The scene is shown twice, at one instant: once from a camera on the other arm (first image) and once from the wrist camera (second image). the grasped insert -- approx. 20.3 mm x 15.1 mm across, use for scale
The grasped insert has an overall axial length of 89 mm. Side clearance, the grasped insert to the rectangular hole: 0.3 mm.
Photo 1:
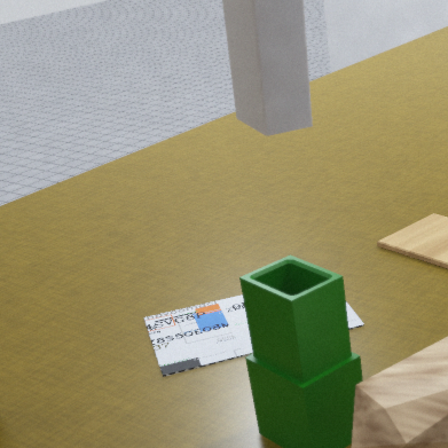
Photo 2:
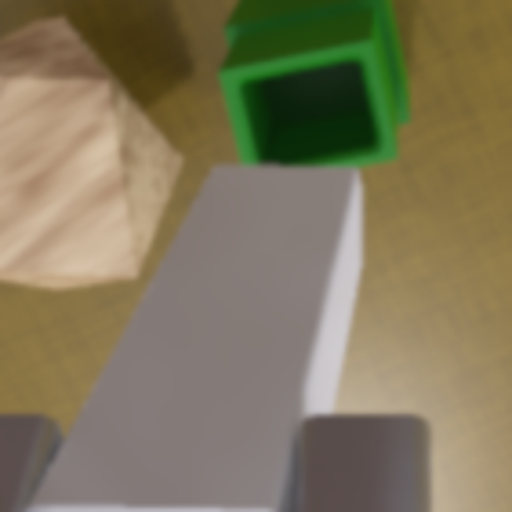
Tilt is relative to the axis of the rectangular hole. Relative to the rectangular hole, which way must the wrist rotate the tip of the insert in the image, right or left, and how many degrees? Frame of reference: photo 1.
Right, 2 degrees

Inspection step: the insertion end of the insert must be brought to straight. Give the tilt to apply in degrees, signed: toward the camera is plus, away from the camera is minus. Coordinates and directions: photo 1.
2°

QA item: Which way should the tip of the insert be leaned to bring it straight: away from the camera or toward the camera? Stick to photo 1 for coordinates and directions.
The tip should be leaned 2° toward the camera.

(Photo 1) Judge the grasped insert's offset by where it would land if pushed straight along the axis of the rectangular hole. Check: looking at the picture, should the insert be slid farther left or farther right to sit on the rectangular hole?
Farther left

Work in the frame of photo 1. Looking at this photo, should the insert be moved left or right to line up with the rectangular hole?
It should be moved left.

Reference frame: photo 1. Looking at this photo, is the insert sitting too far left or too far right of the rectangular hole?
It's sitting too far right.
